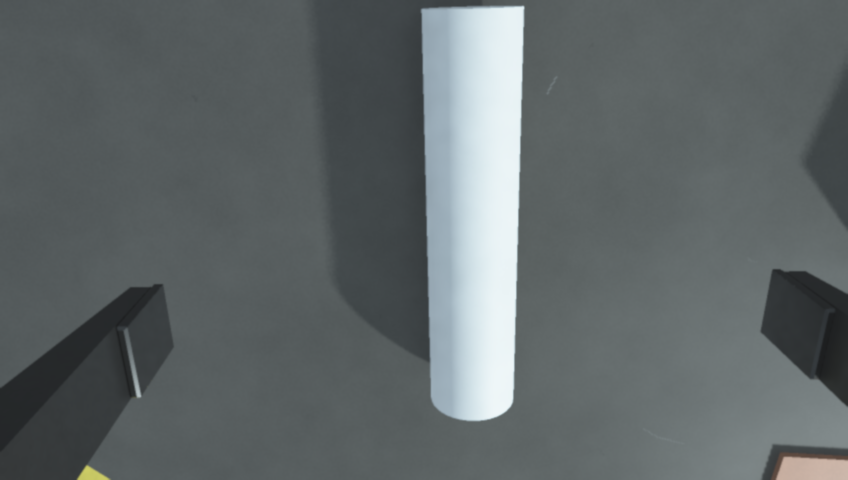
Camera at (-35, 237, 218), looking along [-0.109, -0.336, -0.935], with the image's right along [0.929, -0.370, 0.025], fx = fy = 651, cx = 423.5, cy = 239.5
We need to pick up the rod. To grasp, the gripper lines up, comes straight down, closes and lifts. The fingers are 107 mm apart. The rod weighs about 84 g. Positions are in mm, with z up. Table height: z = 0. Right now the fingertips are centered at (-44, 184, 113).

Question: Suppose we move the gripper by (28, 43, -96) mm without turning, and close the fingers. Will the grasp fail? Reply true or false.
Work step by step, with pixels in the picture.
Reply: Open fingertips: (294, 6) and (662, 0)
Their height above the table: 17 mm
Way in: clear.
The fingers overlap it by 13 mm from their tips.
Width at the pads: 28 mm
Once gripped, the pads press on it about 15° from head-on.
Weight: about 84 g
Center of mass: (472, 223), 66 mm horizontally from the middle of where it's gripped
The pads can hold that.
Answer: false
